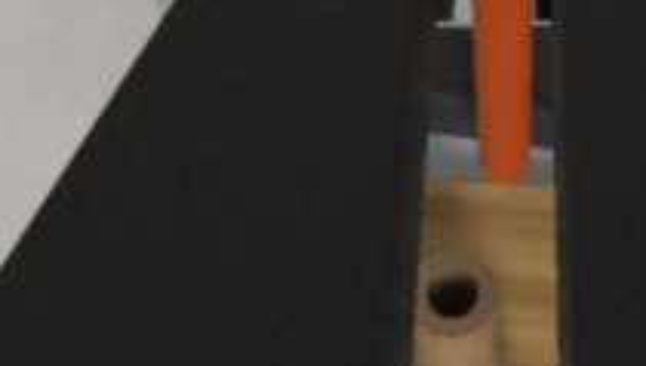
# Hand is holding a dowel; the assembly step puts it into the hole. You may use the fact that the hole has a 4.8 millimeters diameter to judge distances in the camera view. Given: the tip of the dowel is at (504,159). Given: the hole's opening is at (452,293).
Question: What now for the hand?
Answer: Shift the dowel 5 mm left. Then guide it straight in.
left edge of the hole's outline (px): (426,294)
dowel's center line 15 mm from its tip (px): (503,85)
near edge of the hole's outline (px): (453,319)
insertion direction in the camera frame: [0.00, 0.50, 0.87]
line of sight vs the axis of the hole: 18 degrees
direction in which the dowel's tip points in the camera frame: [0.00, 0.50, 0.87]
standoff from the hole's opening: 33 mm
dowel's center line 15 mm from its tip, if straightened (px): (503,85)
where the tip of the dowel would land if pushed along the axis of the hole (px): (506,292)
